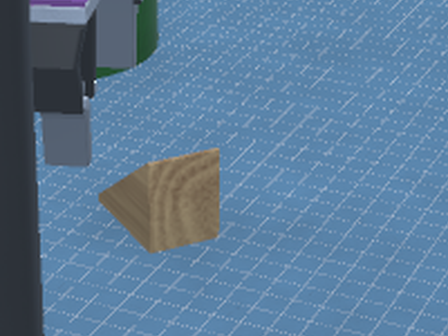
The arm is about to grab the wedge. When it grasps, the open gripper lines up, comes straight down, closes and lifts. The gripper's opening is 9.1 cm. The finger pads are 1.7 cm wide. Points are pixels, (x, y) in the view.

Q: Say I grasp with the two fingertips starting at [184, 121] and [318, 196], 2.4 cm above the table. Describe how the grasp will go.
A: The fingers miss it, and close on air.
